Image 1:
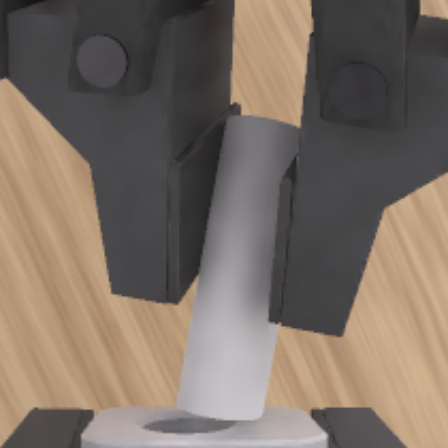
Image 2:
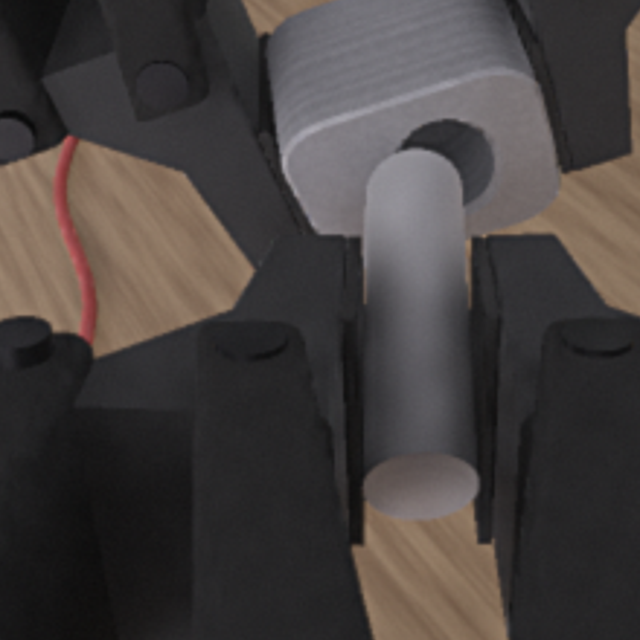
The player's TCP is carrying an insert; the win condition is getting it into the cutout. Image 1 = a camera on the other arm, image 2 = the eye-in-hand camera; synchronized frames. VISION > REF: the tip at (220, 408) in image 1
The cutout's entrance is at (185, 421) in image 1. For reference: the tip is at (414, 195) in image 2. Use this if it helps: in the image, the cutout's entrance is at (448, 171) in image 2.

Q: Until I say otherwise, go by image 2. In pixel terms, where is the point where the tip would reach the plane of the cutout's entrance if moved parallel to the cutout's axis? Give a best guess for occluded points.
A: (411, 184)

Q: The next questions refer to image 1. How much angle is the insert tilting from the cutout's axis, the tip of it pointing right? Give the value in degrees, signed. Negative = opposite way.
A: -10

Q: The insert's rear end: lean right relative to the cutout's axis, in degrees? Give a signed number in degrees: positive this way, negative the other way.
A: 10

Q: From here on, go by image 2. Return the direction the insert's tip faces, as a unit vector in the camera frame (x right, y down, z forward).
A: [-0.03, -0.73, 0.68]

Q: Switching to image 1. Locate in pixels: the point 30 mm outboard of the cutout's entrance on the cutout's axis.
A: (186, 137)

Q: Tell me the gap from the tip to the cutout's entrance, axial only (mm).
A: 1 mm

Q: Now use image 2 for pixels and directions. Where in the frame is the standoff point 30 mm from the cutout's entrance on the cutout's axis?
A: (528, 451)

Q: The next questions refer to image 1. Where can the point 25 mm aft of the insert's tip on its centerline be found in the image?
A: (261, 174)

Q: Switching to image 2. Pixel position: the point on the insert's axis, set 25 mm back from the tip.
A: (419, 433)

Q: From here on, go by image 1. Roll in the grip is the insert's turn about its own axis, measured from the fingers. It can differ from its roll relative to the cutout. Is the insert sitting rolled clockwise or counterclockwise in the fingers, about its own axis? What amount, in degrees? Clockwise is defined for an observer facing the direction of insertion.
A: Clockwise, 3 degrees

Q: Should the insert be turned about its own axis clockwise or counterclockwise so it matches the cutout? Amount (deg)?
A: Counterclockwise, 18 degrees

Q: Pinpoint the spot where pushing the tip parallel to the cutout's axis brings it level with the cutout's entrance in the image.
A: (220, 421)

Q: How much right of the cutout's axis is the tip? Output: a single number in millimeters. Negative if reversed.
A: 4

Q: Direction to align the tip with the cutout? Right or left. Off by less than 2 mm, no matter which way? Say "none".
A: Left

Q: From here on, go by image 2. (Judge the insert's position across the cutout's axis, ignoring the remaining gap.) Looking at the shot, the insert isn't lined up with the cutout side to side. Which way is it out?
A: Left

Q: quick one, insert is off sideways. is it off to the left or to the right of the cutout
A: to the left
